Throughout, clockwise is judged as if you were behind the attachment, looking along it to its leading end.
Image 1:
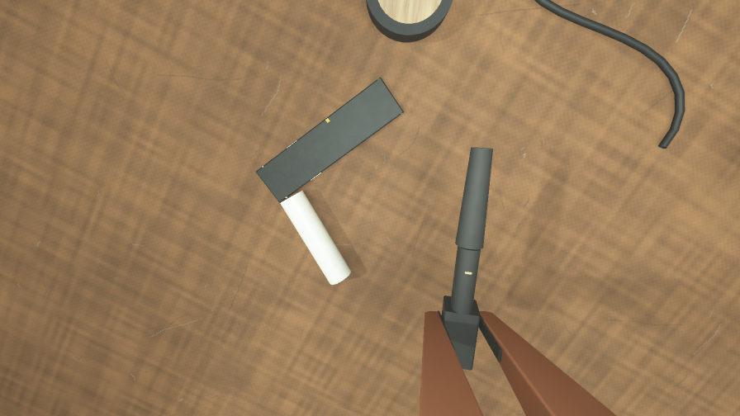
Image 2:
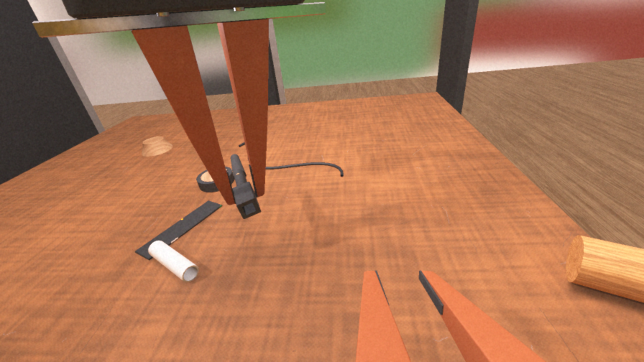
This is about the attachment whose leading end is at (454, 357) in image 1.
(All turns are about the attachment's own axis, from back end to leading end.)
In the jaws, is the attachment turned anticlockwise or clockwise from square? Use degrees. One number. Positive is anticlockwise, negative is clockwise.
-10

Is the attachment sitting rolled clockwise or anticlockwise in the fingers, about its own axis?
clockwise
